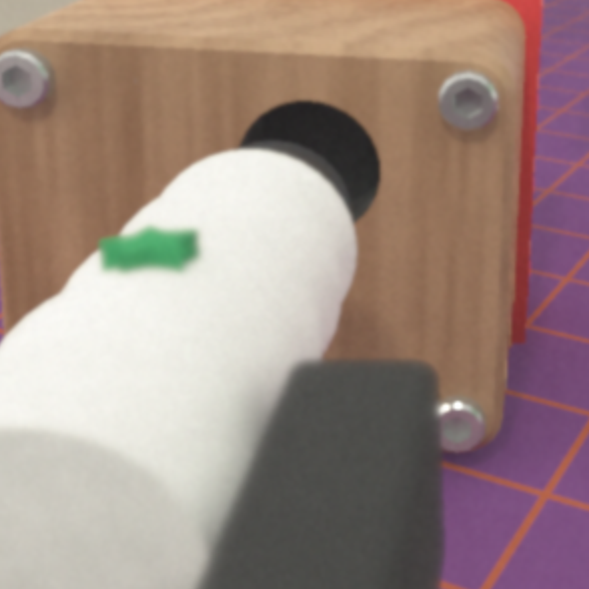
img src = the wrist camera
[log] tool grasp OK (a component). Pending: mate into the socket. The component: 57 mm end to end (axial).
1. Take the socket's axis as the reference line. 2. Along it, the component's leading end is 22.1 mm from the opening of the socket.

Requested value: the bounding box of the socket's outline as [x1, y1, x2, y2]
[236, 100, 380, 236]

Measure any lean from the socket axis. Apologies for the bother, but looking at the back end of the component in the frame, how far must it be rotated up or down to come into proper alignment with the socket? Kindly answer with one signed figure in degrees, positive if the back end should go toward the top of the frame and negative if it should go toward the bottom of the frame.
-5.6°

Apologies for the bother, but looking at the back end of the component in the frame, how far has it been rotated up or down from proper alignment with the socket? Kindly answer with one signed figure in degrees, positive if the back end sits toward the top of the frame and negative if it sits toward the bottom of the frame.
+5.6°

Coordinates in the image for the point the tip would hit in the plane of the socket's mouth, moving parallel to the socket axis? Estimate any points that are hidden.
(324, 140)

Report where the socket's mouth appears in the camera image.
(308, 169)

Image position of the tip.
(275, 214)

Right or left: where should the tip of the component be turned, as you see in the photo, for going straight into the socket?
right

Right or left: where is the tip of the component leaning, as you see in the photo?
left

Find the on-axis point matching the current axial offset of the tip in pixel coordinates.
(256, 248)

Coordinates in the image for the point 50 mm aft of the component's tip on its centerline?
(81, 513)

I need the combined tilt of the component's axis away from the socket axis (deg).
7.0°
